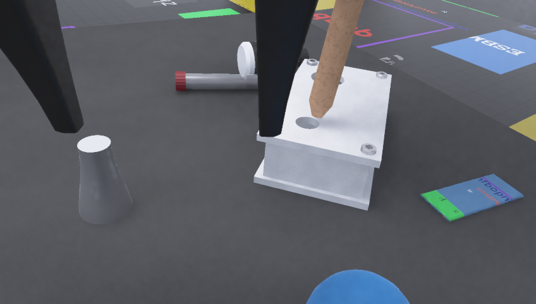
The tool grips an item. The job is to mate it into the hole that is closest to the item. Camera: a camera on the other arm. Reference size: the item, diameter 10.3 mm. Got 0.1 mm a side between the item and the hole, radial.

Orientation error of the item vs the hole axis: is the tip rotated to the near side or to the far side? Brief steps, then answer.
If it were straight, the item would be seen about 62° from end-on
It's seen about 69° from end-on
Its rear end leans 69 - 62 = 7° to the far side, so its tip points to the near side
Final answer: Near side
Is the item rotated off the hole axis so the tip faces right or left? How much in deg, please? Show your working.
Tip at [316, 115]
30 mm back along its center line: [336, 47]
If it were straight, that would be at [327, 48]
The difference has a component of 8.6 px right
At about 2.54 px/mm, that's 8.6 / 2.54 = 3.4 mm
Its rear end leans asin(3.4 / 30) = 7° that way, so its tip points left
Final answer: Left, 7 degrees
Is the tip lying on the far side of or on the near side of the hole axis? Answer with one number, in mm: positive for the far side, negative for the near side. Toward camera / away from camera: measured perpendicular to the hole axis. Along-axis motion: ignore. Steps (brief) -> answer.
Tip at [316, 115], hole at [307, 122]
Gap along the axis ≈ 3.4 mm
Pushed straight in, it lands at [315, 122]
Its miss has a component of 1.3 px to the far side
Scale that way ≈ 1.13 px/mm
Offset = 1.3 / 1.13 = 1.2 mm
Final answer: 1.2
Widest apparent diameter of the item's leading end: 11 px
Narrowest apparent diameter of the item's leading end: 4 px
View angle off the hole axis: 61 degrees
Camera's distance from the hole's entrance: 18.1 cm
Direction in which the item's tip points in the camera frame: [-0.21, 0.86, 0.46]
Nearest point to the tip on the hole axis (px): [308, 115]
